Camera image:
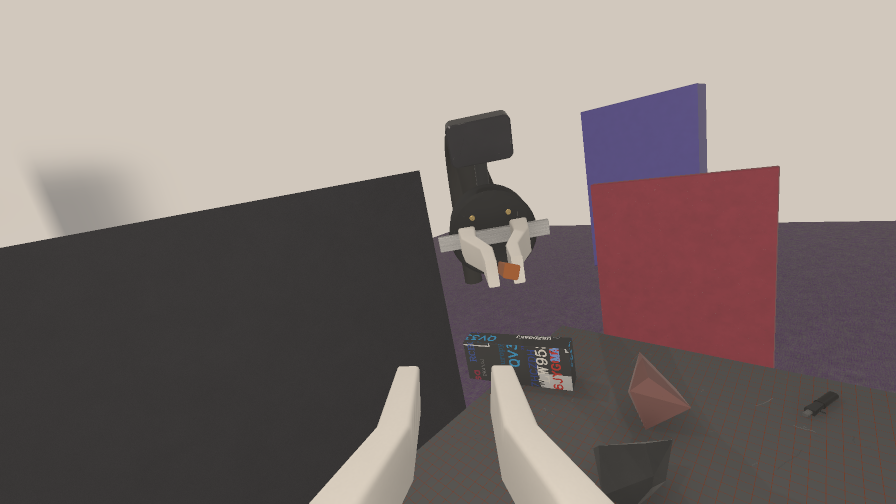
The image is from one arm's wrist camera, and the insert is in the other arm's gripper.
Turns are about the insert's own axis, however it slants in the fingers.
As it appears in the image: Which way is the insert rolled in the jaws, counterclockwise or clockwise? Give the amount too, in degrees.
19° clockwise

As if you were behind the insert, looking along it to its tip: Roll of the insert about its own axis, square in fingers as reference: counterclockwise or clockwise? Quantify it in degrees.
19° counterclockwise
